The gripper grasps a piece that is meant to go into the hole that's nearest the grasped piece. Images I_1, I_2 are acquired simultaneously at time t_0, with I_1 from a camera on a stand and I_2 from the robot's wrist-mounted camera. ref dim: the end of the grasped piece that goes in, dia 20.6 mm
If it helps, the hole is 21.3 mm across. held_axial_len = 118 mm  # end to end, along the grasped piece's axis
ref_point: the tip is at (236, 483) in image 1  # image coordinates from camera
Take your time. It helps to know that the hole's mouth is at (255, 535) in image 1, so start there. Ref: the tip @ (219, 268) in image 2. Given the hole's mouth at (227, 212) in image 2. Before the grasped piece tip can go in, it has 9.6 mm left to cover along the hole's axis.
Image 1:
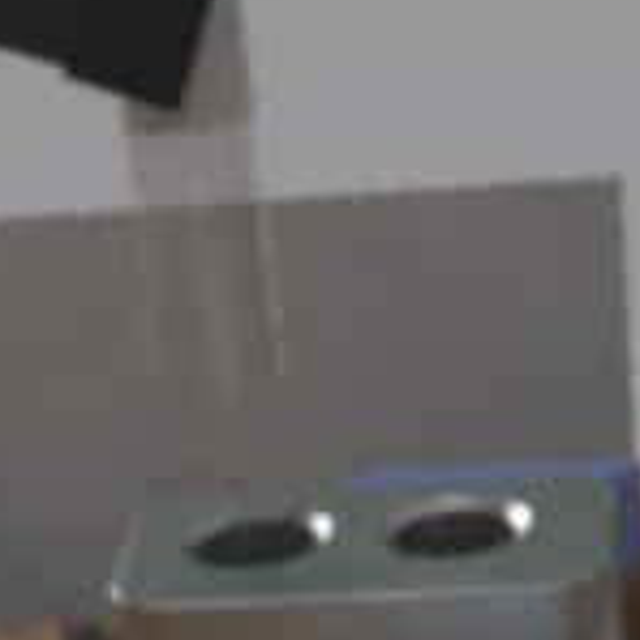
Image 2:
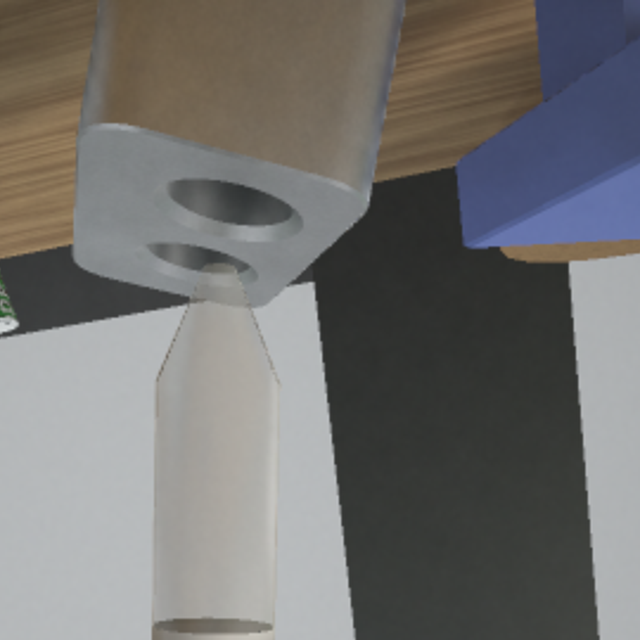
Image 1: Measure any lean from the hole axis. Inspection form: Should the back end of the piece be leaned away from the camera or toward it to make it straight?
The back end should be leaned 9° toward the camera.
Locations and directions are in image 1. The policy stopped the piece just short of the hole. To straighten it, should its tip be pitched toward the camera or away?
Its tip should be pitched away from the camera.
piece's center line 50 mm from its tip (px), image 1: (196, 178)
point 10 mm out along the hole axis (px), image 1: (247, 480)
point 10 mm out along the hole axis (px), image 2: (217, 273)
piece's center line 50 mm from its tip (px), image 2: (214, 573)
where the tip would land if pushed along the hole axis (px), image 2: (230, 208)
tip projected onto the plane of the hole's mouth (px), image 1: (243, 536)
